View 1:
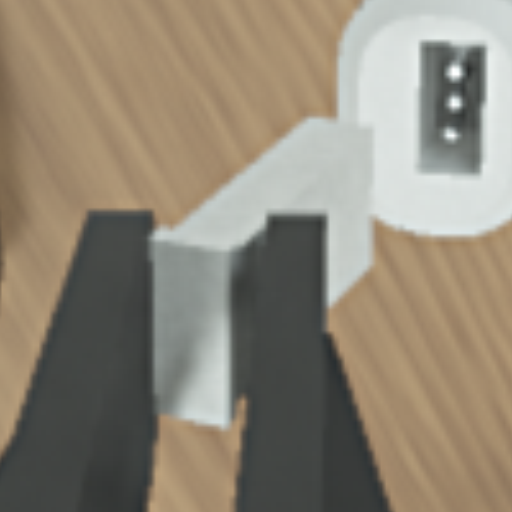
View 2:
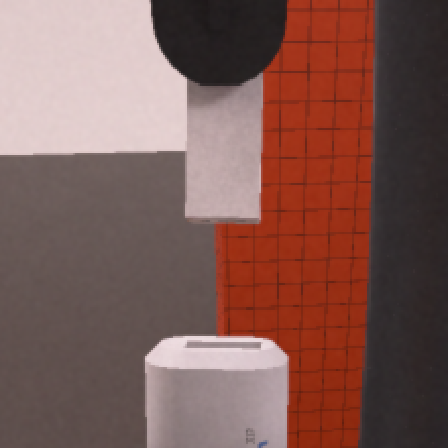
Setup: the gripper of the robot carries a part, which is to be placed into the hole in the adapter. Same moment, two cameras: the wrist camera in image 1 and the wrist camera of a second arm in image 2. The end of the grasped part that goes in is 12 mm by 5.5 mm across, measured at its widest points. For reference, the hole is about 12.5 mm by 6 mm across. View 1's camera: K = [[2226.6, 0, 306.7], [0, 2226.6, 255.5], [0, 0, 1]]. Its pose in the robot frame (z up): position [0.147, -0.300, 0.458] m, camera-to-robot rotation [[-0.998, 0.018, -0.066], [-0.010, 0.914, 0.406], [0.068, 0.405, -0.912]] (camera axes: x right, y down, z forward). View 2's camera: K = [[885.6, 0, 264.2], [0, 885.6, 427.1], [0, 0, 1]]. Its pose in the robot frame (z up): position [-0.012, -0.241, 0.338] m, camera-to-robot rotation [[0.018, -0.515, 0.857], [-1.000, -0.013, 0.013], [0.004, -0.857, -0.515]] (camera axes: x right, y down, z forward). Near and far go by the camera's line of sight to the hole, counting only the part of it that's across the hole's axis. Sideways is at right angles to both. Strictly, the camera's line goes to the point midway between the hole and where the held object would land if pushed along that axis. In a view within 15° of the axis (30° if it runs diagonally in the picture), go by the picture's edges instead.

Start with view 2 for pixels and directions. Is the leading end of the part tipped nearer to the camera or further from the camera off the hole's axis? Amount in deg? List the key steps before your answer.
If it were straight, the part would be seen about 88° from end-on
It's seen about 98° from end-on
Its tail end leans 98 - 88 = 10° further from the camera, so its leading end points nearer to the camera
=> 10° nearer
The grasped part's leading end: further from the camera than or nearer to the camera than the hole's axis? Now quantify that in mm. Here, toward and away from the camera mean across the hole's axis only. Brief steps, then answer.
View 2: leading end at (223, 221), hole at (223, 345)
View 1: leading end at (341, 190), hole at (451, 109)
Let g be the gap along the axis, d the offset away from view 2's camera, and s the offset to the right in view 2
s ≈ -0.1 mm
In view 2 it looks 20.6 mm out along the axis: 0.98 g + 0.18 d = 20.6
In view 1 it looks -5.6 mm across the axis (right is positive): -0.92 d - 0.39 s = -5.6
Solving: g = 19.9 mm, d = 6.1 mm
=> 6.1 mm further
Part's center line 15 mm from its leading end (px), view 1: (270, 256)
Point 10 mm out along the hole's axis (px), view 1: (434, 148)
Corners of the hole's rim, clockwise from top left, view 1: (420, 40), (487, 44), (481, 178), (415, 172)
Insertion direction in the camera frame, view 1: [0.20, -0.39, 0.90]
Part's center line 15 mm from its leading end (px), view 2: (225, 128)
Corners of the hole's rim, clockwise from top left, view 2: (187, 341), (261, 342), (260, 349), (184, 347)
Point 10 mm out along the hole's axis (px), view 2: (223, 284)
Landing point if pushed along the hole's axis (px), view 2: (222, 338)
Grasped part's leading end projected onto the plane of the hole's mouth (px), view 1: (383, 109)
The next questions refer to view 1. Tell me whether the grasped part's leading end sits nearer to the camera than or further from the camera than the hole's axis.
Further
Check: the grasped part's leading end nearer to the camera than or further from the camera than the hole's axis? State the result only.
Further
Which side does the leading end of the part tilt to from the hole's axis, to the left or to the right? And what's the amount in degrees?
10° right
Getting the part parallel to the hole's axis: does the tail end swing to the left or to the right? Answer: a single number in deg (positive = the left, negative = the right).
-10
